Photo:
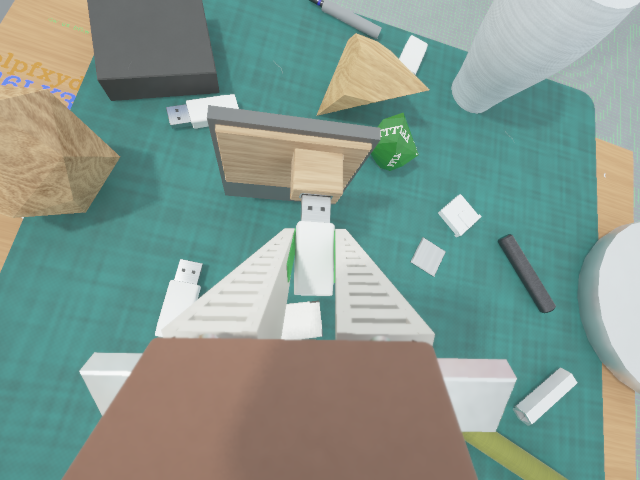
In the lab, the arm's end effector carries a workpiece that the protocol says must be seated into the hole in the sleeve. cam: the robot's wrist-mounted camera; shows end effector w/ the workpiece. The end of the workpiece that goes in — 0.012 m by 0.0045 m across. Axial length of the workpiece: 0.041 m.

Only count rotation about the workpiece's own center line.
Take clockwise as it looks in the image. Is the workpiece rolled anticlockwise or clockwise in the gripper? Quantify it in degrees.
13° clockwise
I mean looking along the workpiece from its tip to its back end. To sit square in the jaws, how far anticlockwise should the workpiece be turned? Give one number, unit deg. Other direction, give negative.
-13
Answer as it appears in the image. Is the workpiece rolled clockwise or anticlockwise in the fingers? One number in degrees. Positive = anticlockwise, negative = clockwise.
-13
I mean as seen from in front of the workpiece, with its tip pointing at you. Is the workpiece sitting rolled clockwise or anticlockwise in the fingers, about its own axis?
anticlockwise
